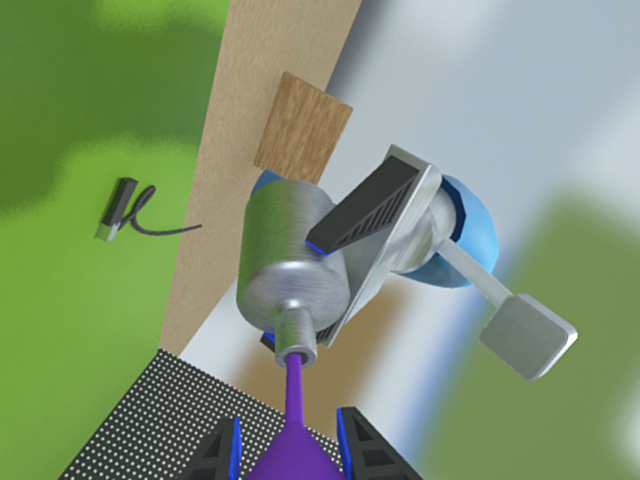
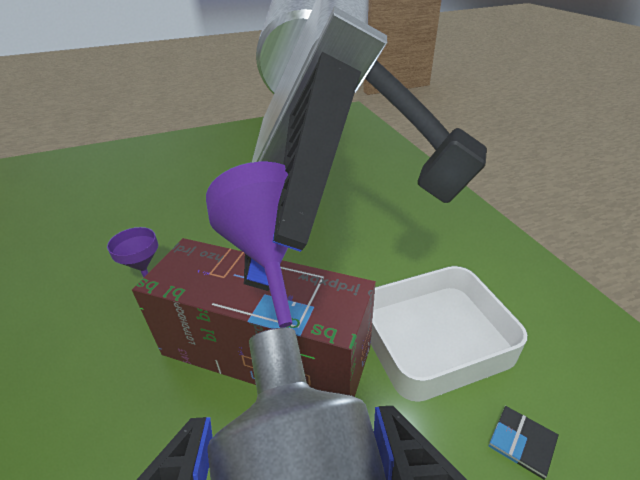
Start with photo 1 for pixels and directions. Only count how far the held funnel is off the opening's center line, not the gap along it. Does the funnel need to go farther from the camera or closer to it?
Farther from the camera, by 6 mm.
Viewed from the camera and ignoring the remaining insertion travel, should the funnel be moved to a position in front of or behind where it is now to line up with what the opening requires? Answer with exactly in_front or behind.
behind
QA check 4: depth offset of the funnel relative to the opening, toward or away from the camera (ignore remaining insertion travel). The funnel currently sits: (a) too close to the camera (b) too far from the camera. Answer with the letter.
a
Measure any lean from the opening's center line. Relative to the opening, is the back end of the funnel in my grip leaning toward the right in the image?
No
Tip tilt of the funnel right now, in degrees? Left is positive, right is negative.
-2°
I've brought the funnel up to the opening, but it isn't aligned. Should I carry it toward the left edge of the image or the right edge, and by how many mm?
The right edge, 1 mm
